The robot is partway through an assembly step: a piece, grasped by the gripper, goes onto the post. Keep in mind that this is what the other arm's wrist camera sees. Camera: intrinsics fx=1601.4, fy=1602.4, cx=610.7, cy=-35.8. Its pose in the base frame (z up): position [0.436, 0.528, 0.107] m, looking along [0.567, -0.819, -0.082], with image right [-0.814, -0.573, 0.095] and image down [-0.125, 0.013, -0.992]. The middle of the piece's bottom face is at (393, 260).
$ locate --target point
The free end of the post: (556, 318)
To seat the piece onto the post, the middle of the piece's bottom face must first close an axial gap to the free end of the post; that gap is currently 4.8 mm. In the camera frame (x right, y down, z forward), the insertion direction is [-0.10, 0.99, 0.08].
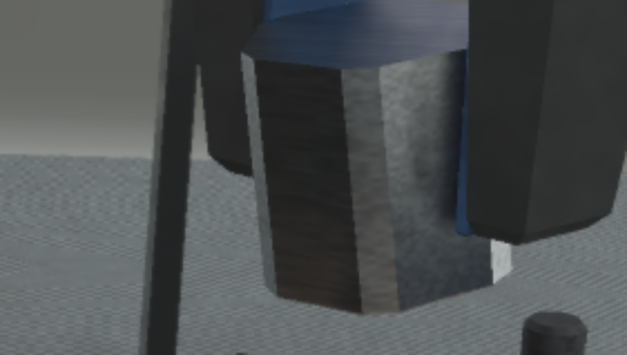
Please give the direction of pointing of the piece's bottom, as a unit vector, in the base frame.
[-0.03, -0.20, -0.98]
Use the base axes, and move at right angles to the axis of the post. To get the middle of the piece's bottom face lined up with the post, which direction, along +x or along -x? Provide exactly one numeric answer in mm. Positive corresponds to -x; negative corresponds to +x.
10.8
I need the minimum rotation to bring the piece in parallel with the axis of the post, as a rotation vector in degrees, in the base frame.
[11, -2, 0]
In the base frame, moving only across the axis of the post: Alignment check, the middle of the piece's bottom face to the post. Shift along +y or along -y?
-y
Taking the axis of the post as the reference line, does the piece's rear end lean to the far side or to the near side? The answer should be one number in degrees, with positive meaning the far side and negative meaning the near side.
-8
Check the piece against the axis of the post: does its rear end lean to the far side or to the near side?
Near side
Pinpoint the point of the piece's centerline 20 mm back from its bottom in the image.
(375, 47)
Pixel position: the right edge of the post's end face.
(581, 320)
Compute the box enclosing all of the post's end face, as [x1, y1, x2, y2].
[530, 310, 581, 327]
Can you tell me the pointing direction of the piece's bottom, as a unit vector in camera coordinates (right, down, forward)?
[0.05, 0.97, 0.22]
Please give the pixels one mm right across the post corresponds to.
10.8
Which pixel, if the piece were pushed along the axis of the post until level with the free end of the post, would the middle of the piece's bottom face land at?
(388, 312)
